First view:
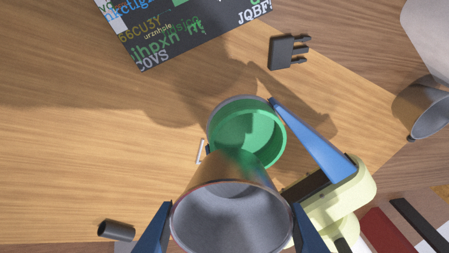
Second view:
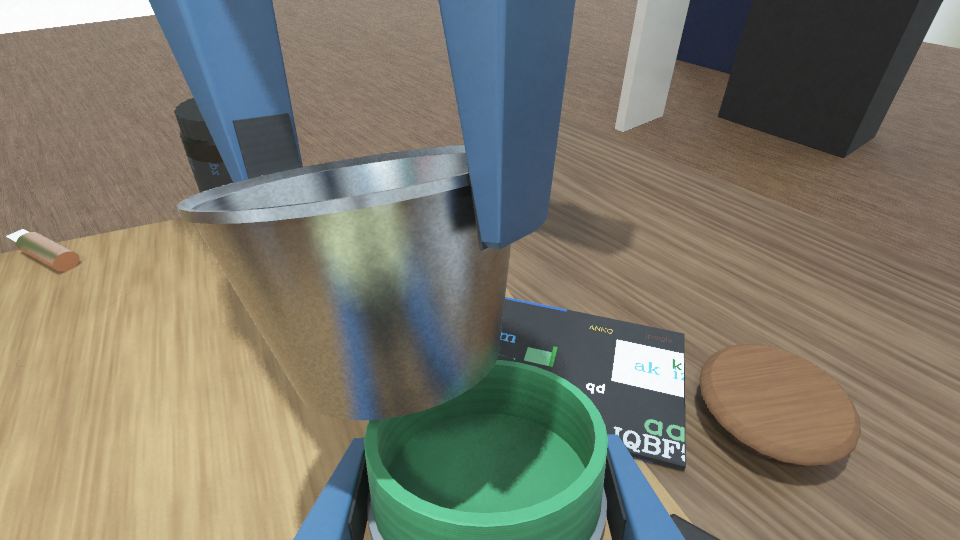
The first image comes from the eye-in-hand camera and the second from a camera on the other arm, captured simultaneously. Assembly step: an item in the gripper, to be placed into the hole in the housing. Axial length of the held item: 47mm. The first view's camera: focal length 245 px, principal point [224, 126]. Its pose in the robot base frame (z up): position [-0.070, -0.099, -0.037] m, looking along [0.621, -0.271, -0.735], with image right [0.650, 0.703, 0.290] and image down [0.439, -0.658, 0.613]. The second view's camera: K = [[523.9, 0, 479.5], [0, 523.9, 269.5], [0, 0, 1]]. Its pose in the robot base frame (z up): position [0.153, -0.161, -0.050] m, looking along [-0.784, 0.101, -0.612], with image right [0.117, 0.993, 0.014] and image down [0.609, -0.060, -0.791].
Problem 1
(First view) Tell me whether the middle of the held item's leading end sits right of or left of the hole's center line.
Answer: left
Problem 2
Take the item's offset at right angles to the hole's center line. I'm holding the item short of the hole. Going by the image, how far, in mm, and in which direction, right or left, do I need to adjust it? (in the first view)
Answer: 19.4 mm, right
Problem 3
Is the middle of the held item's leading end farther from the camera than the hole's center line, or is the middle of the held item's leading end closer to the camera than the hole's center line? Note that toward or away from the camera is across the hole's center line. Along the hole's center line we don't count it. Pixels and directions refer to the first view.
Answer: farther
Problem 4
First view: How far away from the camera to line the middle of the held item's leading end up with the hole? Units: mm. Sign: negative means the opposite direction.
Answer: -7.7
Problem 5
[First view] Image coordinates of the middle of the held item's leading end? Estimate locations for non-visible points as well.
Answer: [231, 174]
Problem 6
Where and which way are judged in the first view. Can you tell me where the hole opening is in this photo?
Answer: [248, 144]
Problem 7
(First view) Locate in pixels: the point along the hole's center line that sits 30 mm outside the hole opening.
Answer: [257, 168]
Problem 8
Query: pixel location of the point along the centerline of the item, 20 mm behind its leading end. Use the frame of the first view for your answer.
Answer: [231, 194]
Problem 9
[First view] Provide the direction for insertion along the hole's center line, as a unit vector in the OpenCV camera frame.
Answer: [-0.12, -0.48, 0.87]
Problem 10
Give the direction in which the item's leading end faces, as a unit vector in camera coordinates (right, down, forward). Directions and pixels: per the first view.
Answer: [0.03, -0.49, 0.87]
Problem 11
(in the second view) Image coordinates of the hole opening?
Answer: [485, 424]
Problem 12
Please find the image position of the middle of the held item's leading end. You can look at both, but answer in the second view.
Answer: [400, 360]
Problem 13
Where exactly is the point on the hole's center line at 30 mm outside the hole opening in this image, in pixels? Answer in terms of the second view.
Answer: [484, 323]
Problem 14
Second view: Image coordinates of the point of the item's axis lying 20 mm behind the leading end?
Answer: [384, 285]
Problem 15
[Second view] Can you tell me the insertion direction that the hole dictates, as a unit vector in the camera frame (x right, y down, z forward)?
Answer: [0.02, 0.92, 0.40]
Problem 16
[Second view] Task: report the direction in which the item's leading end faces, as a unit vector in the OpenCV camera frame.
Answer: [0.13, 0.94, 0.32]
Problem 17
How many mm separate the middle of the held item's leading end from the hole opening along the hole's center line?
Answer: 19.6 mm
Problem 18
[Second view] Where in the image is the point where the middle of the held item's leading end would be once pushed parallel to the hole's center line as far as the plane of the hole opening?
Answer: [406, 424]
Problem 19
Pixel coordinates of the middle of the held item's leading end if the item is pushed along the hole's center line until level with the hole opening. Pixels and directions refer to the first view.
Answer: [227, 158]
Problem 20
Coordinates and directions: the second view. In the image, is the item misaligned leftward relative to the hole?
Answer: Yes
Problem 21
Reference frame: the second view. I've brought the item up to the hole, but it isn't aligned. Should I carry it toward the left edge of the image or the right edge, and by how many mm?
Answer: The right edge, 20.7 mm
